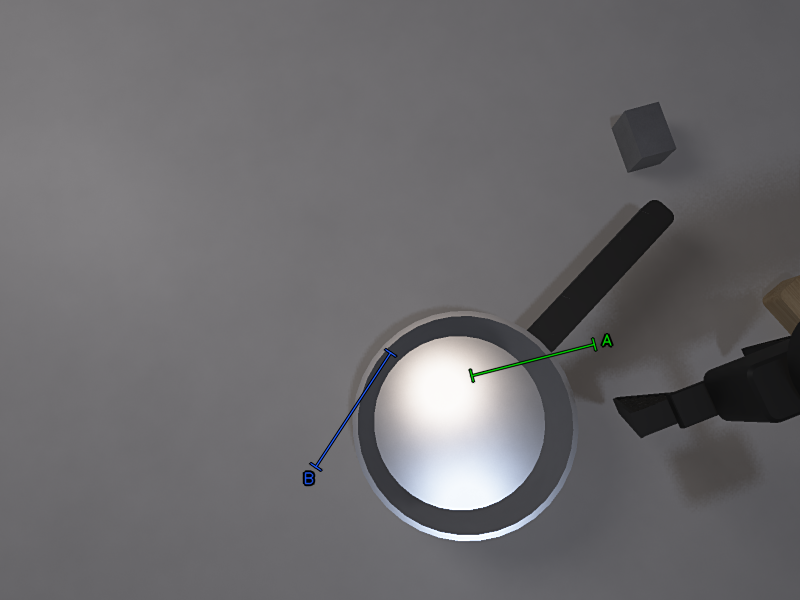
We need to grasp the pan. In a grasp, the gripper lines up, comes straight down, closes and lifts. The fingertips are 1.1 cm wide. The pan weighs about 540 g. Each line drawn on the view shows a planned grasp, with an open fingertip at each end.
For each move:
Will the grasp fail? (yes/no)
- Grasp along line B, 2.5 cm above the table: yes
